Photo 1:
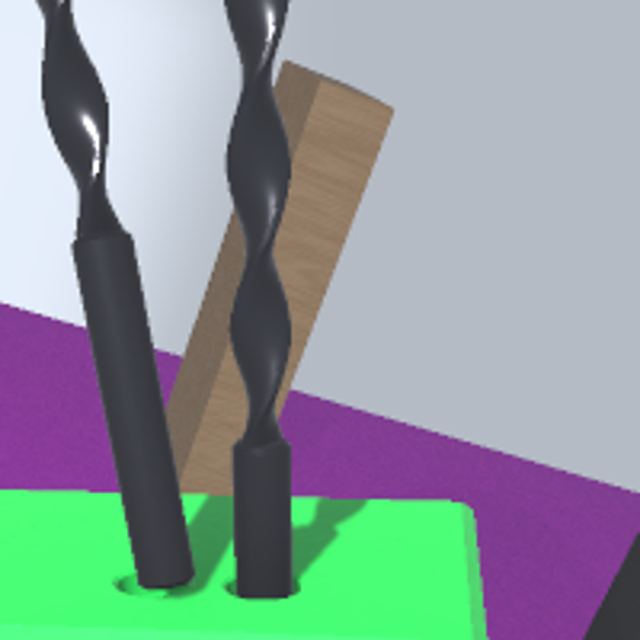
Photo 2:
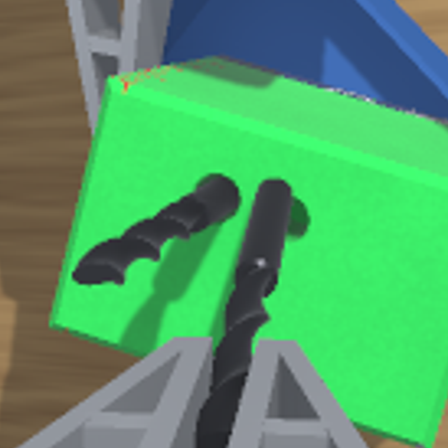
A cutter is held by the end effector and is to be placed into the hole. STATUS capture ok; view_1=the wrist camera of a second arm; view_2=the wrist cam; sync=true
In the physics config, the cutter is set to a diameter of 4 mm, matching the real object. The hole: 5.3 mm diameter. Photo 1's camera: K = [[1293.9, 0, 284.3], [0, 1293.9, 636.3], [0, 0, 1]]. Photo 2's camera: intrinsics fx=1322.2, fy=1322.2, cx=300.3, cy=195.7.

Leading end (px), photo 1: (168, 584)
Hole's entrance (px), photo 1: (153, 580)
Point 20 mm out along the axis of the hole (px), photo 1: (138, 291)
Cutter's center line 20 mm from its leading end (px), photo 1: (110, 285)
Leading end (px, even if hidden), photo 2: (275, 193)
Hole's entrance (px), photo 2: (284, 220)
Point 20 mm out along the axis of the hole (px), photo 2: (240, 256)
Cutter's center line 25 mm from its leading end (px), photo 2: (253, 289)
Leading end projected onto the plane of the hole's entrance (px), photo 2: (276, 192)
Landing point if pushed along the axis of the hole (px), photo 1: (168, 596)

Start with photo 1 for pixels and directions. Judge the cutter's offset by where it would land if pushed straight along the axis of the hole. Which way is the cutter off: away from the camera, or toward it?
toward

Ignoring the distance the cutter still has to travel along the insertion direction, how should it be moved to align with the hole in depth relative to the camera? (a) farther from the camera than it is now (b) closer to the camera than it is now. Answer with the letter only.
a

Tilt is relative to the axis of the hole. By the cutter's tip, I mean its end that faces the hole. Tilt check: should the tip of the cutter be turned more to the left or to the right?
left

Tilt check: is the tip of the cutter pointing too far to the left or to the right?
right

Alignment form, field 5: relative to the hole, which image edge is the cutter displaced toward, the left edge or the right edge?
Right edge

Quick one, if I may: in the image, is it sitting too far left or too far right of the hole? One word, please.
right

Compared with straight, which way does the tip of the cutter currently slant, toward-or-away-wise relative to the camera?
Toward the camera

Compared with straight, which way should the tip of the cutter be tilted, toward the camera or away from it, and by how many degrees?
Away from the camera, 10.6°

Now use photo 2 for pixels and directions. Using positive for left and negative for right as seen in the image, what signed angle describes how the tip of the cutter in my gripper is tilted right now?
7.3°

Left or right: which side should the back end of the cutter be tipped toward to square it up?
Left
